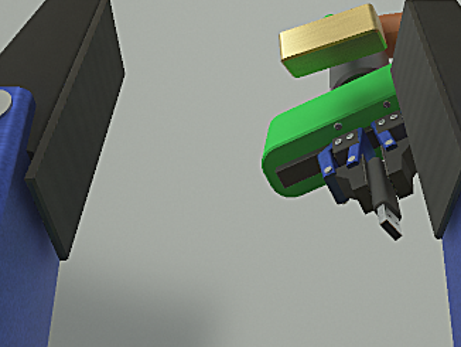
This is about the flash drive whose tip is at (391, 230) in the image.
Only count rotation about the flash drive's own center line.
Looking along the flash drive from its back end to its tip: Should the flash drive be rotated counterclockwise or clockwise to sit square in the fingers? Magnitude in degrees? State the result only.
counterclockwise, 15°
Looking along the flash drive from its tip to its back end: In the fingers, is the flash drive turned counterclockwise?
yes
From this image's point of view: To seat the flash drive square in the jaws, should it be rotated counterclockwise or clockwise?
clockwise
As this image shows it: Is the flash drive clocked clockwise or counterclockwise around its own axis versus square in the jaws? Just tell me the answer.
counterclockwise
